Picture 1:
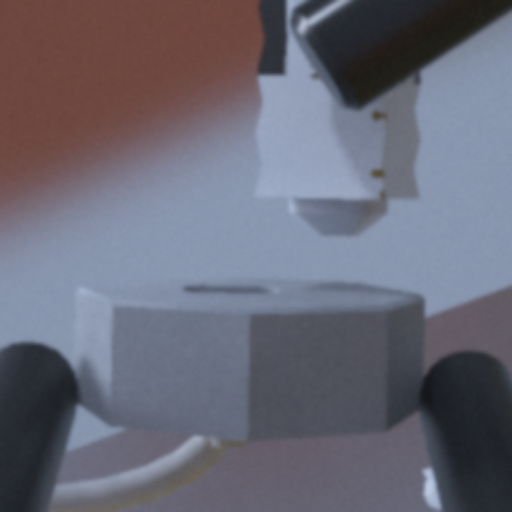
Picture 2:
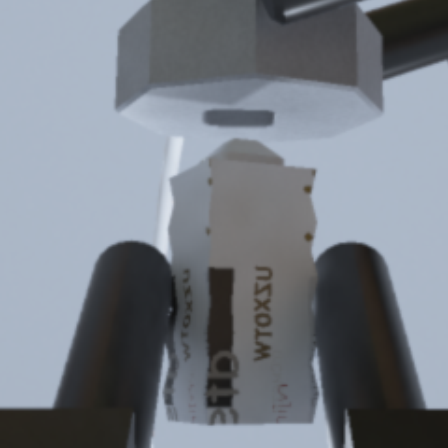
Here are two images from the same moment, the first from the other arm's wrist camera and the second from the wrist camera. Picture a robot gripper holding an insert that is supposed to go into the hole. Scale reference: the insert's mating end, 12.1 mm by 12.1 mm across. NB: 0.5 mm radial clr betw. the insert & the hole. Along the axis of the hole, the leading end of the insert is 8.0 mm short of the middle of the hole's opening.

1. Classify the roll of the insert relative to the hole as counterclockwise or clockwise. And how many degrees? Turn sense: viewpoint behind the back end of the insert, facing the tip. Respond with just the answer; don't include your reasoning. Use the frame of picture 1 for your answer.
Clockwise, 22.4 degrees

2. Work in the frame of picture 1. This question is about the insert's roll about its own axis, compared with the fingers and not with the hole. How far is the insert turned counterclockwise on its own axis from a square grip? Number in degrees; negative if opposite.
-23.9
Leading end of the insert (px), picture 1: (338, 235)
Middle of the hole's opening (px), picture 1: (231, 288)
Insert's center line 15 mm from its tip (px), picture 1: (340, 130)
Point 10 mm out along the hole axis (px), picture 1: (232, 219)
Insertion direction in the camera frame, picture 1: [-0.02, 1.00, -0.03]
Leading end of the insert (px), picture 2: (241, 142)
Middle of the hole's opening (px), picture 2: (238, 118)
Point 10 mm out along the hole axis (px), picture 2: (238, 171)
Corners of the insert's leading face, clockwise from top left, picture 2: (221, 143), (233, 137), (260, 140), (248, 146)
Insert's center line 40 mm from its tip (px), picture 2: (238, 388)
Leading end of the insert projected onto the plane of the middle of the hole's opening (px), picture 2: (241, 97)
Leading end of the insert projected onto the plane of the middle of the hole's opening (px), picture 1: (337, 291)
